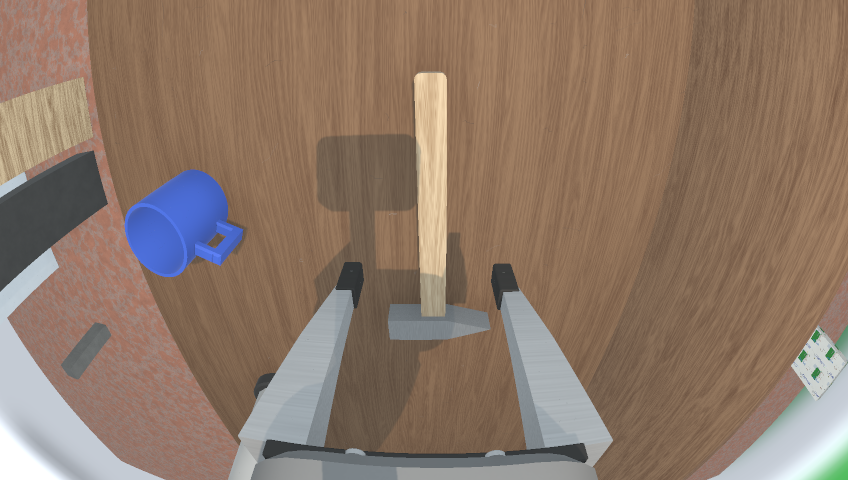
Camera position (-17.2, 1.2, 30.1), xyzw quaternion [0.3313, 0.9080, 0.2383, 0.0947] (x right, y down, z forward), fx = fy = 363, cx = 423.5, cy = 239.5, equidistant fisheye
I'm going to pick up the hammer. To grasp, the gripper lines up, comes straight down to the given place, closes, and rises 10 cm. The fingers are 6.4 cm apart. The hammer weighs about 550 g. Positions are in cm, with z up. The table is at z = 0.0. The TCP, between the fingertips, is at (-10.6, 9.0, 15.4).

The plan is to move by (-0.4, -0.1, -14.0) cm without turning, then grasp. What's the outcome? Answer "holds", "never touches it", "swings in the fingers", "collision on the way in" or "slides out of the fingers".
swings in the fingers

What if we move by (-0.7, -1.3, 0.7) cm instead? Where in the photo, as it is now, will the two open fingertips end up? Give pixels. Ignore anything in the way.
(351, 253) and (490, 255)

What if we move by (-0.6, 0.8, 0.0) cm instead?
(381, 275) and (509, 276)
